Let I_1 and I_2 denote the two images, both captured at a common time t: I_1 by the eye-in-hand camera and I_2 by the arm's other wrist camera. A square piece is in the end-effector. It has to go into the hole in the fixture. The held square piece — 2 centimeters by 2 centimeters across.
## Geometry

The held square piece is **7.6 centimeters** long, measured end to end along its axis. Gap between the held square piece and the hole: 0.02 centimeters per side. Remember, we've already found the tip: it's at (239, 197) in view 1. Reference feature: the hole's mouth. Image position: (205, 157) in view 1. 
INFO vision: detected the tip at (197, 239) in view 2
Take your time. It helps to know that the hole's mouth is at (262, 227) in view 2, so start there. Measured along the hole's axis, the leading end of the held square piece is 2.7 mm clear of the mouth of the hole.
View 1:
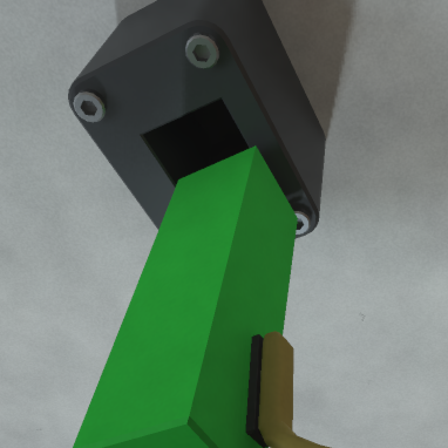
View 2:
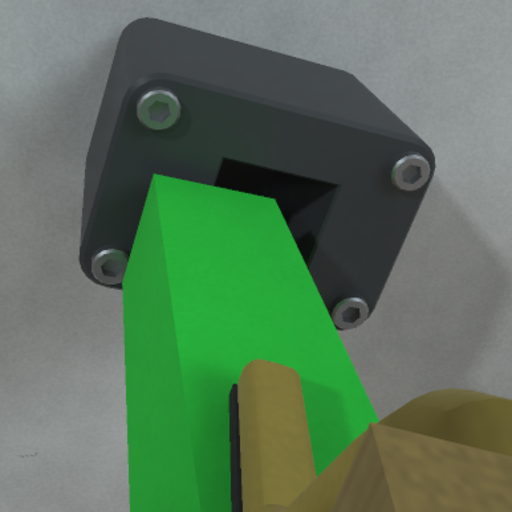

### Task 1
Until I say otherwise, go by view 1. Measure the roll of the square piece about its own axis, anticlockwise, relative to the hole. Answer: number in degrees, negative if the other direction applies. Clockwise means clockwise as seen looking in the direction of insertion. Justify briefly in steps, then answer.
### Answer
Across its tip, its midline runs from (205, 211) to (275, 182)
Matched to the hole, that would run from (205, 211) to (275, 183)
So it's rolled about 1° anticlockwise
Answer: 1
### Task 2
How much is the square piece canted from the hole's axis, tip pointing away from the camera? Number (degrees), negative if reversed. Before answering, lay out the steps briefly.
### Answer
If it were straight, the square piece would be seen about 33° from end-on
It's seen about 33° from end-on
Its rear end leans 33 - 33 = 0°
Answer: 0
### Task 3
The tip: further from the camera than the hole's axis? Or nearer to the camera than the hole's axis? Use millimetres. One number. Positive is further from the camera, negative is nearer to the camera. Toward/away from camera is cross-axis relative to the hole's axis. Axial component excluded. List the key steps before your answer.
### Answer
View 1: tip at (239, 197), hole at (205, 157)
View 2: tip at (197, 239), hole at (262, 227)
Let g be the gap along the axis, d the offset away from view 1's camera, and s the offset to the right in view 1
s ≈ 10.0 mm
In view 1 it looks 5.4 mm out along the axis: 0.51 g + 0.86 d - 0.05 s = 5.4
In view 2 it looks -2.1 mm out along the axis: 0.51 g - 0.85 d + 0.11 s = -2.1
Solving: g = 2.6 mm, d = 5.3 mm
Answer: 5.3
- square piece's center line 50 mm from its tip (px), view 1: (200, 351)
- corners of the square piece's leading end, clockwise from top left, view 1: (183, 179), (255, 148), (294, 215), (225, 241)
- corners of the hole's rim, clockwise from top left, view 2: (223, 159), (338, 186), (298, 288), (187, 266)
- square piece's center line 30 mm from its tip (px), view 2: (224, 358)
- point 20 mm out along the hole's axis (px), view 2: (289, 294)
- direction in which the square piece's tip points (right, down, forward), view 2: [-0.13, -0.36, 0.92]
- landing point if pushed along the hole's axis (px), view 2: (195, 231)
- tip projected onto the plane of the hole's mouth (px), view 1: (241, 191)
